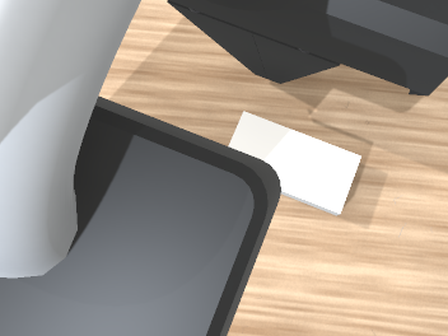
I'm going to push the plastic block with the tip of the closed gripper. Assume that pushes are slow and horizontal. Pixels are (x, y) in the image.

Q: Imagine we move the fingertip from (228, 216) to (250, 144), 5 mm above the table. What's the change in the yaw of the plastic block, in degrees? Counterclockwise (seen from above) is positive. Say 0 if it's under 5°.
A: -36
